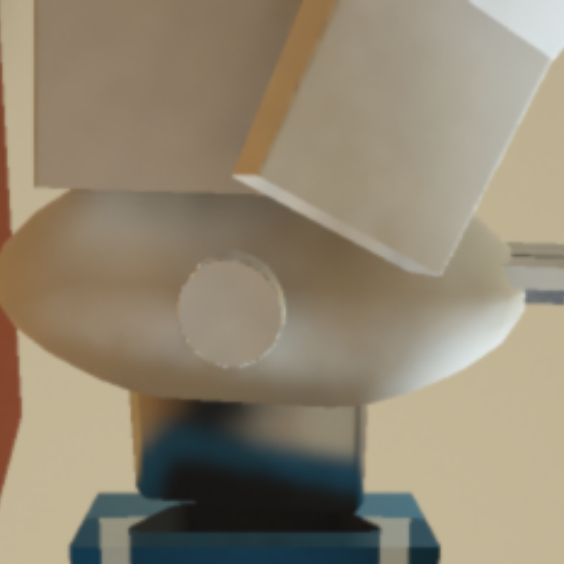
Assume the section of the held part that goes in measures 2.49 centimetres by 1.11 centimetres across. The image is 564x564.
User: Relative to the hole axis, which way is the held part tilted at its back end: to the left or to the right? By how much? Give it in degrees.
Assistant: 1° left

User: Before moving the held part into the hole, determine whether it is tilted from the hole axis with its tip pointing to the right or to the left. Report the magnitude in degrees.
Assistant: 1° right

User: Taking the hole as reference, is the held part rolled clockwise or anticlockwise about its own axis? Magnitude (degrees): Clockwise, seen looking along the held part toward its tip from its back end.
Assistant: 11° clockwise

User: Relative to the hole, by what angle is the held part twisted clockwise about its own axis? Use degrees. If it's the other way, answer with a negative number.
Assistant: 11

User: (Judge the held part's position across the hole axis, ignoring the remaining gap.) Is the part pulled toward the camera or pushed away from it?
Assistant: pushed

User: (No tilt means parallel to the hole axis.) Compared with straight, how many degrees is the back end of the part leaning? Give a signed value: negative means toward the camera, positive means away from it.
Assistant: -12°

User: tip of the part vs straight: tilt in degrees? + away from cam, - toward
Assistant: +12°

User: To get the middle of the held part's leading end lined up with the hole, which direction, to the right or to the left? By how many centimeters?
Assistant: 0.01 cm left

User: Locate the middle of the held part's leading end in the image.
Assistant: (255, 486)

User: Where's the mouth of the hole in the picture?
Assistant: (254, 517)

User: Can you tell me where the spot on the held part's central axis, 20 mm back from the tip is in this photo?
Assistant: (254, 304)

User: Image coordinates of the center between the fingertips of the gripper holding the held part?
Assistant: (252, 219)

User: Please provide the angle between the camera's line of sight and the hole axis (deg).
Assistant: 75

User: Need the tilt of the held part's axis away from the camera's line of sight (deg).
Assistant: 65

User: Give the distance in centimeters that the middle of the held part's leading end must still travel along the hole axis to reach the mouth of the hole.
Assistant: 0.23 cm

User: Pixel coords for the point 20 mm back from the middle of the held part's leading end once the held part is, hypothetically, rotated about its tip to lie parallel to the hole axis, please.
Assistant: (256, 297)

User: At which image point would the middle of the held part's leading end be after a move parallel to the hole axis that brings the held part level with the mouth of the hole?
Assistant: (255, 506)

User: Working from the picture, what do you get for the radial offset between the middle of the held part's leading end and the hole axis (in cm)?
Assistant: 0.47
